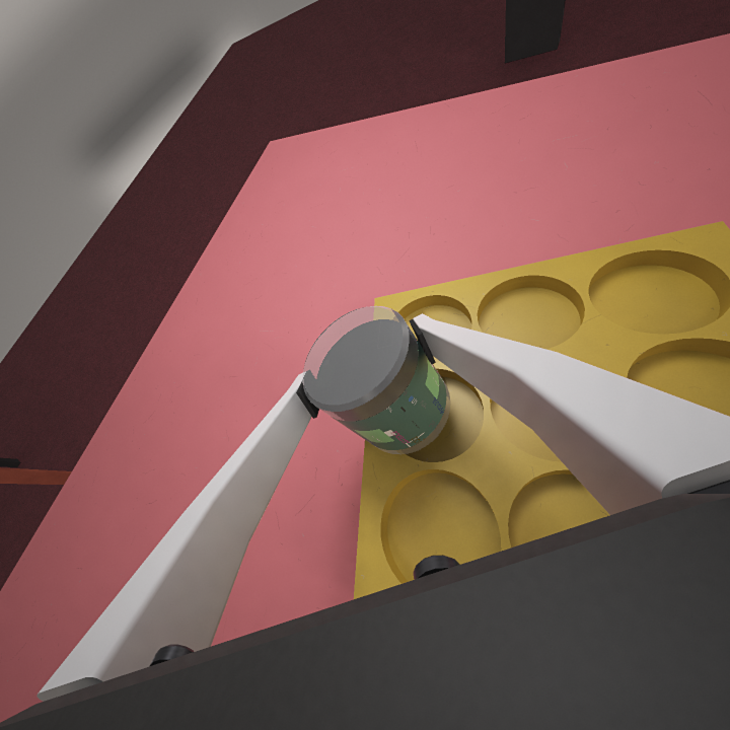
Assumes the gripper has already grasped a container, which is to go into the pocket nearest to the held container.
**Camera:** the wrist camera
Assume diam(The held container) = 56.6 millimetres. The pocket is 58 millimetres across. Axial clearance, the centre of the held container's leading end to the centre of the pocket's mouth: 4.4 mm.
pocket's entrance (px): [431, 411]
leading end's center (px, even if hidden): [404, 408]
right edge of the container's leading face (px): [447, 399]
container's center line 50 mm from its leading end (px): [363, 365]
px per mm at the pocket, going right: 1.7
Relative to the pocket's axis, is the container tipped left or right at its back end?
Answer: left
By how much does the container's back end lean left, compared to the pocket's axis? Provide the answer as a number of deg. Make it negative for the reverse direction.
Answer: 8
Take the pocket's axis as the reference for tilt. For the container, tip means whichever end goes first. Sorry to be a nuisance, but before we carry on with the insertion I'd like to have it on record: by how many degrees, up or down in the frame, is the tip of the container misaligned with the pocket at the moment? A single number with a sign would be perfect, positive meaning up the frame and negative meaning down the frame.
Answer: -5°
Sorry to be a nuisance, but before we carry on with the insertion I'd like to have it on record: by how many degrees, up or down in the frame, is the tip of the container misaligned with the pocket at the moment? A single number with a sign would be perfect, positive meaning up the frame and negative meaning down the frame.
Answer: -5°
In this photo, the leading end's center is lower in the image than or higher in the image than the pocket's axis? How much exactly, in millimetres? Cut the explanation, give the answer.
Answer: higher, 2.9 mm
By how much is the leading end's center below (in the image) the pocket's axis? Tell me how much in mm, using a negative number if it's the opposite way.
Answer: -2.9
